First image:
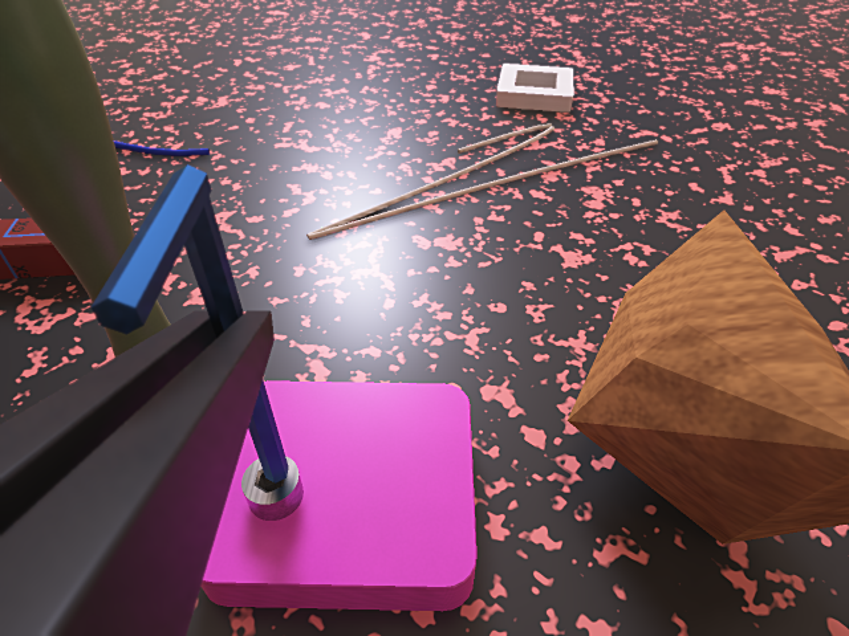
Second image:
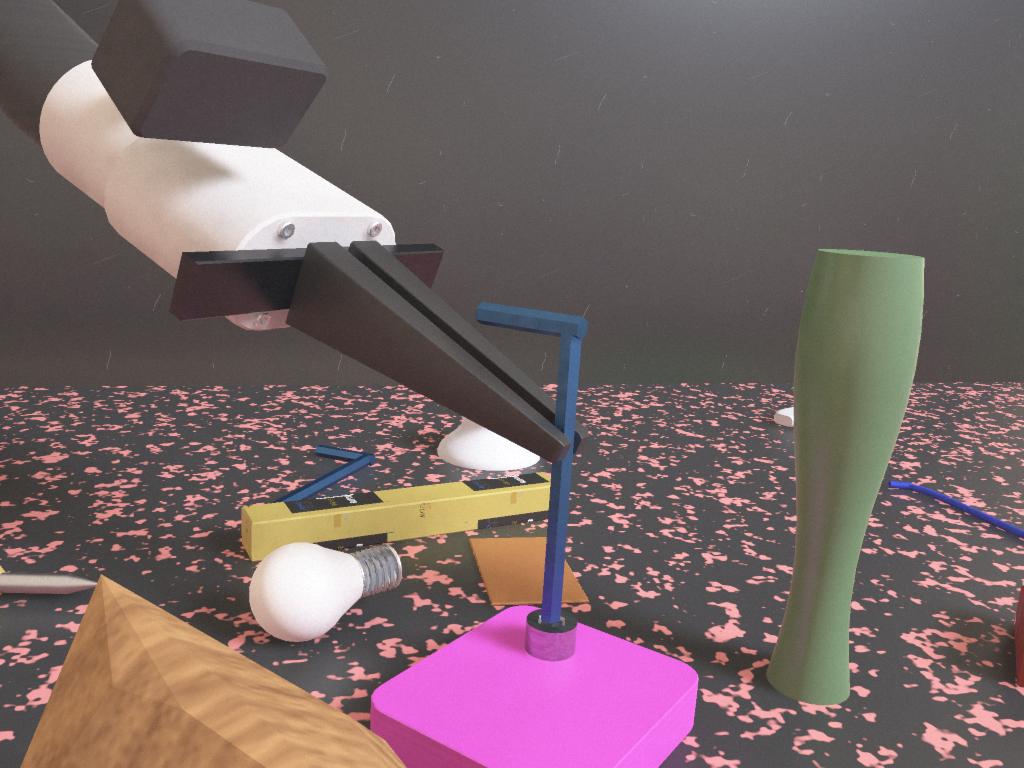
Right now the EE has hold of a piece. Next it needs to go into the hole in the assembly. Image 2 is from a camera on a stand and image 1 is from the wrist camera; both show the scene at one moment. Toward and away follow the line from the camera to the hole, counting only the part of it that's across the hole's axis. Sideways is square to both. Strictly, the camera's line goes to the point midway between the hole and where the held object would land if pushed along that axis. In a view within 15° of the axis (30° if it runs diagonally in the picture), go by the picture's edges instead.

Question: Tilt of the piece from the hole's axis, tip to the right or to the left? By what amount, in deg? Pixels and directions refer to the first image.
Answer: 0°
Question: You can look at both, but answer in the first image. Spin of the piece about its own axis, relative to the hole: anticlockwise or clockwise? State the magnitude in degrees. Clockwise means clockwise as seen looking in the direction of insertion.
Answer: Anticlockwise, 1°
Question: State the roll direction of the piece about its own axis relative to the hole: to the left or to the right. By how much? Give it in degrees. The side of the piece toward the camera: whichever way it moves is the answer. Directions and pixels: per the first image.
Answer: Right, 1°
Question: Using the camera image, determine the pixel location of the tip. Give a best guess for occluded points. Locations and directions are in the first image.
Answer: x=277, y=473
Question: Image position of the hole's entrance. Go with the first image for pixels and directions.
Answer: x=270, y=478
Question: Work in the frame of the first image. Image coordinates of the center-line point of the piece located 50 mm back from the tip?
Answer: x=227, y=318
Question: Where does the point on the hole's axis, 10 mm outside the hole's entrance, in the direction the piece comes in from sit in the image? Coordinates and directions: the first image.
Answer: x=262, y=454
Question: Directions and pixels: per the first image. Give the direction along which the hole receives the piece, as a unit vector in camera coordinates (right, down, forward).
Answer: [0.00, 0.73, 0.69]
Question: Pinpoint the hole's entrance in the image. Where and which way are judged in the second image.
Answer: x=551, y=620
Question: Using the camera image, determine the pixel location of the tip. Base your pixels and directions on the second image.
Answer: x=550, y=619
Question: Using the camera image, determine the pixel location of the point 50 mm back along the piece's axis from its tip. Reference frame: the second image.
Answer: x=564, y=430
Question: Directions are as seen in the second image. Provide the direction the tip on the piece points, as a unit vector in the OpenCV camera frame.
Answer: [-0.06, 0.97, 0.22]
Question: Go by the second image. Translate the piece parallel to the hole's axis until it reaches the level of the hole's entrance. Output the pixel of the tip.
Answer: x=550, y=623
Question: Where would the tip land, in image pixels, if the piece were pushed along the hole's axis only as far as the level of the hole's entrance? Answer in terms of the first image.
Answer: x=278, y=476
